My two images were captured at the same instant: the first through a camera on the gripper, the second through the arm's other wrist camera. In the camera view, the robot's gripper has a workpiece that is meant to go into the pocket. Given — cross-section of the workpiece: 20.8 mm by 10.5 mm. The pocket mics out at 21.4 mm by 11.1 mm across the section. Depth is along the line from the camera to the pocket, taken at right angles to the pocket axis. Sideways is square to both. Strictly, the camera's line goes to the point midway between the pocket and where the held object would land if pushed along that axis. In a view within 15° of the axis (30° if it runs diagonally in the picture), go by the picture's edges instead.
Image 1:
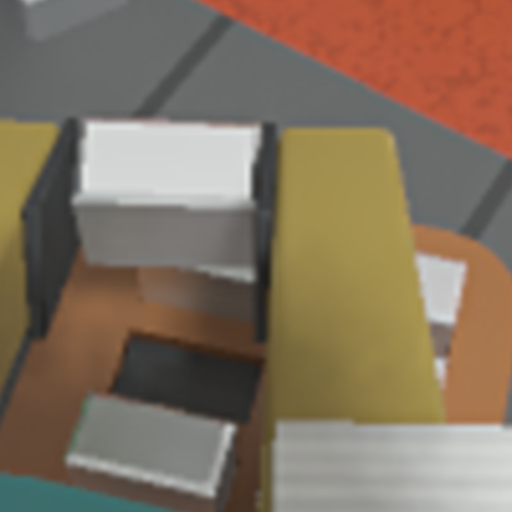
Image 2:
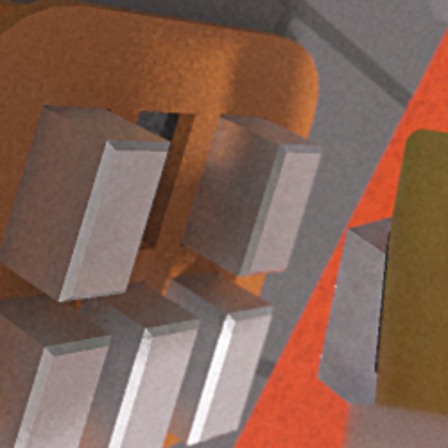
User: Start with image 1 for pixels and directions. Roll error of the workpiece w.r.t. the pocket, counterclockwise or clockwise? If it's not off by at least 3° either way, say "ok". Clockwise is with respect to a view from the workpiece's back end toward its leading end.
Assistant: Counterclockwise

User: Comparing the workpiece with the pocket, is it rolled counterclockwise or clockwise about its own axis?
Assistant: Counterclockwise

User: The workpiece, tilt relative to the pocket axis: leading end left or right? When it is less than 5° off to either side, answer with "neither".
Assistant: neither

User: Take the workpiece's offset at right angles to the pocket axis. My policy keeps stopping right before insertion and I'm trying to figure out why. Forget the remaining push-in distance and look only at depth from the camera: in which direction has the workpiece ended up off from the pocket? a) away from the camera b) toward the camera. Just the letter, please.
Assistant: a

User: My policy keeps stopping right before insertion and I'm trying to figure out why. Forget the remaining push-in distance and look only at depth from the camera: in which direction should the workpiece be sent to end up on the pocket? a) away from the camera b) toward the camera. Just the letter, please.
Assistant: b

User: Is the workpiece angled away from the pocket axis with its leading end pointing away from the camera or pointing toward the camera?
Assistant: Away

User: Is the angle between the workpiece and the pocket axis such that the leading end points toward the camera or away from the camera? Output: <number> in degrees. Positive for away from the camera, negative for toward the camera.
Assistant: +8

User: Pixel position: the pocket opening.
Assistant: (187, 375)

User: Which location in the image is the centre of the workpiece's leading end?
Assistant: (174, 231)

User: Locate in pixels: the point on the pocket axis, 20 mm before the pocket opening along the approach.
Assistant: (179, 312)

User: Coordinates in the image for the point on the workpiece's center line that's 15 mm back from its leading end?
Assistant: (169, 179)

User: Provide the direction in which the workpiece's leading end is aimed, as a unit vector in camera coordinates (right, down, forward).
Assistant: [-0.05, 0.42, 0.91]

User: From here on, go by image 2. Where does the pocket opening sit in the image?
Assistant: (147, 181)

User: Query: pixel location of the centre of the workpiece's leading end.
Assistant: (358, 290)

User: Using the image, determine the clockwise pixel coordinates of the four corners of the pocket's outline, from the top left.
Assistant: (140, 110), (196, 113), (155, 248), (96, 254)

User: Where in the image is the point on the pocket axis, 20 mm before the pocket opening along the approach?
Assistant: (244, 234)

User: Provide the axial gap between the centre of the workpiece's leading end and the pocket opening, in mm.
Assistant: 38.8 mm

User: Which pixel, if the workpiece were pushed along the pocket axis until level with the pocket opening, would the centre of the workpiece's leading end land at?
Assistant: (156, 181)

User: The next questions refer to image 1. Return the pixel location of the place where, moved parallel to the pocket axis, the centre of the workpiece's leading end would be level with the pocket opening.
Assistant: (190, 366)
